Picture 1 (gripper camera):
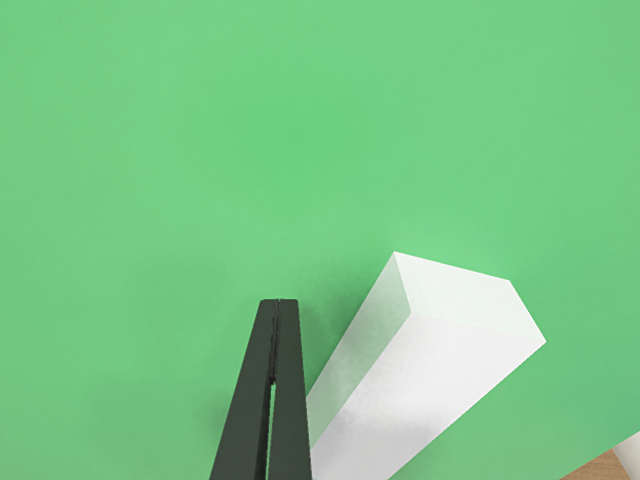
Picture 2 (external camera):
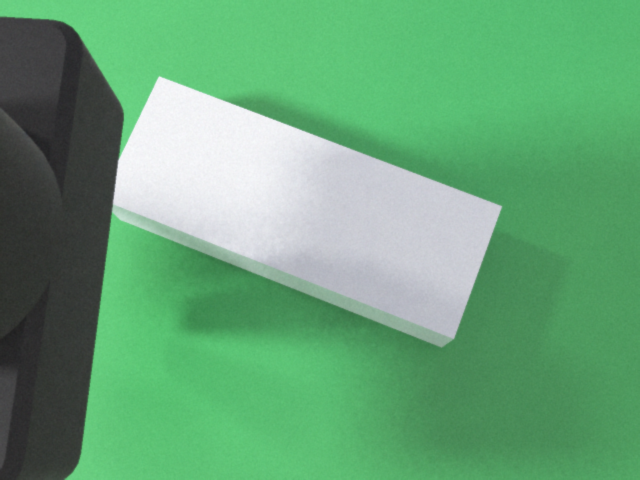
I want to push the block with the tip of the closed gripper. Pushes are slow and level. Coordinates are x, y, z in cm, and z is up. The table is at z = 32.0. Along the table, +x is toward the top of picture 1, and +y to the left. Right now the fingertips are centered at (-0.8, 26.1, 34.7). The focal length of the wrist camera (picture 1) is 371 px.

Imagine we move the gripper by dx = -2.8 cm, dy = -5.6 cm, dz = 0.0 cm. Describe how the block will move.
It slides, and turns clockwise by about 15° (seen from above).

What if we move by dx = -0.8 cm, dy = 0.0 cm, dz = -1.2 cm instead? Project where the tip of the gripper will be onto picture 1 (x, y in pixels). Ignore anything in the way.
(282, 292)

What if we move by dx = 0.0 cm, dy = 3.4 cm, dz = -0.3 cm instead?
(180, 298)

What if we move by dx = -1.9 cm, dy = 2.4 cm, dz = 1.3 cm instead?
(209, 371)
